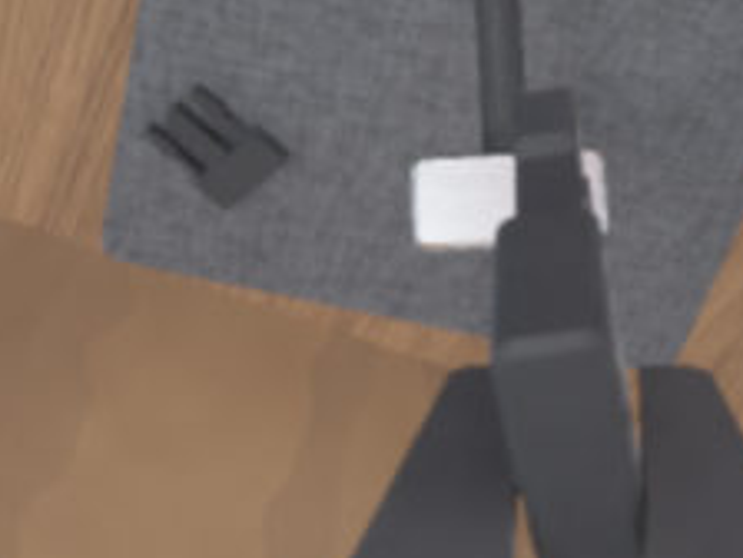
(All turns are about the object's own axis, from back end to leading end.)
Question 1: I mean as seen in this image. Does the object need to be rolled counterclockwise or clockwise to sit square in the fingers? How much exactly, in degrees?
clockwise, 8 degrees

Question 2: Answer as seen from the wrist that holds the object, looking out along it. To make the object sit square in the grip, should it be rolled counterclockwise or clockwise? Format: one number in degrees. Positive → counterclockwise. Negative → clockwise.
-8
